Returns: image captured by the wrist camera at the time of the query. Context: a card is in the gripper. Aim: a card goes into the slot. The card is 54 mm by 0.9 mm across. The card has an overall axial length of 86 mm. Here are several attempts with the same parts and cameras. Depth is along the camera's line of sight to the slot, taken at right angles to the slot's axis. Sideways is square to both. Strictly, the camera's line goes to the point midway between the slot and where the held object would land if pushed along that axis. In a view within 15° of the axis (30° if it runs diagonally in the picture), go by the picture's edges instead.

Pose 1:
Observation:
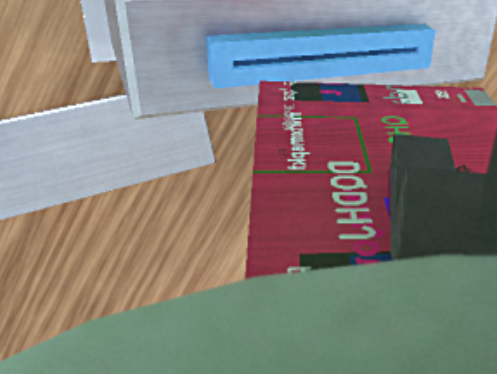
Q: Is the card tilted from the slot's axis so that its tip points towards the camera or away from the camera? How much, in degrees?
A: 15 deg away

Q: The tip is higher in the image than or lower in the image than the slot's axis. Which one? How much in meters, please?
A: 0.0020 m higher

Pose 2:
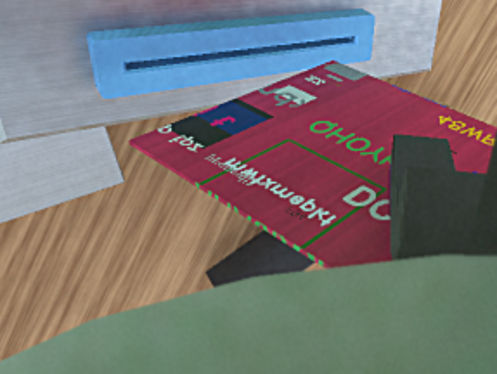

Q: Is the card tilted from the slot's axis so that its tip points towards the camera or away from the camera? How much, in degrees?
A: 13 deg towards

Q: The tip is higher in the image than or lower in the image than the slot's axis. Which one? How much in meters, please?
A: 0.0080 m lower

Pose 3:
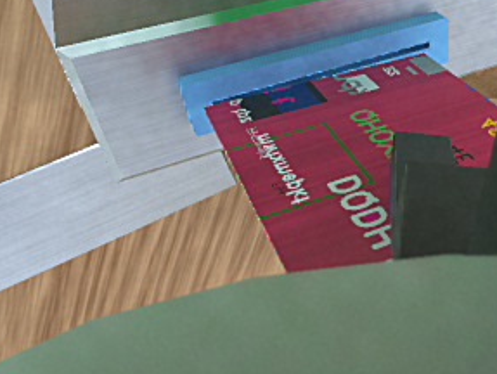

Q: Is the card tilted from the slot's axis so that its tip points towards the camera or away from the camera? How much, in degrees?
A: 0 deg

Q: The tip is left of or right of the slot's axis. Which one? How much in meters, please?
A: 0.0022 m left

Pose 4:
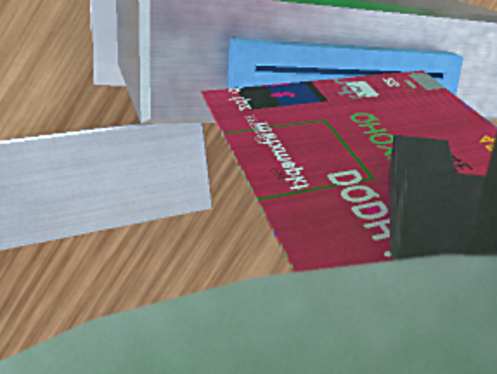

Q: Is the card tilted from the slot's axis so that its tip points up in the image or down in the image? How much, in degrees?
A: 8 deg up

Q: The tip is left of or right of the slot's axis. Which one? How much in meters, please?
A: 0.0154 m left

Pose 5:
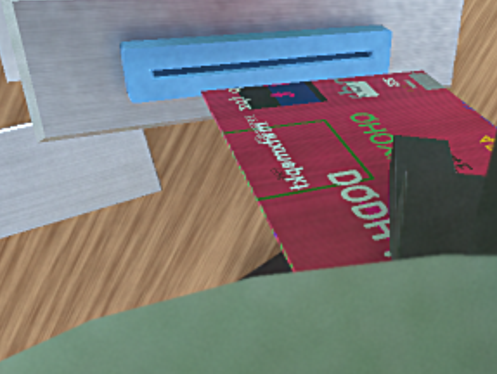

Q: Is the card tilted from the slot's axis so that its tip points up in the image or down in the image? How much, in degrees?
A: 2 deg up

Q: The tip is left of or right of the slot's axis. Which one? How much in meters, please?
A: 0.0067 m right

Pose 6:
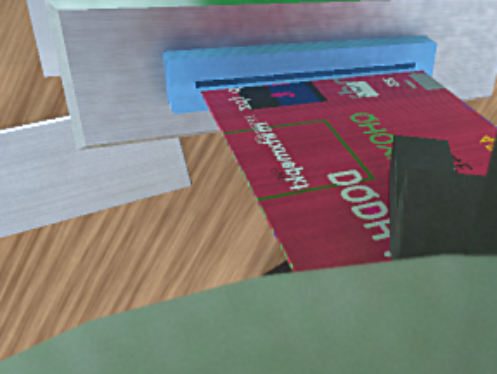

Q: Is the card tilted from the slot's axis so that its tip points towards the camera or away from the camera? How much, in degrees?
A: 0 deg

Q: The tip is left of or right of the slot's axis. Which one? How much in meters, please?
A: 0.0000 m

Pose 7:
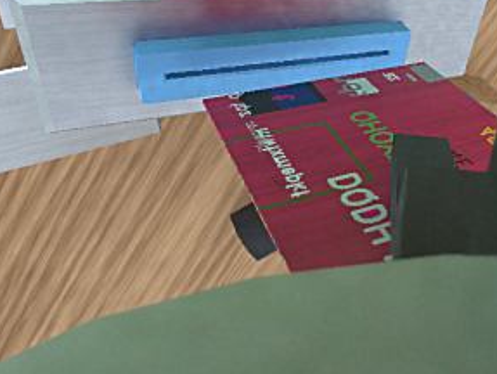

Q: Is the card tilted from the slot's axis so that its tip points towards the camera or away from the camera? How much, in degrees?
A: 10 deg away

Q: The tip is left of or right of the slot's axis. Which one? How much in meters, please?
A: 0.0044 m right

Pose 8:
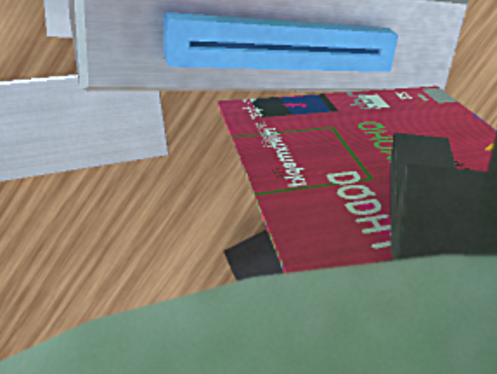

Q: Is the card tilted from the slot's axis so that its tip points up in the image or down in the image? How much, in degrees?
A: 5 deg down

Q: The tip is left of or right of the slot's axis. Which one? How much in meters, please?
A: 0.0002 m left
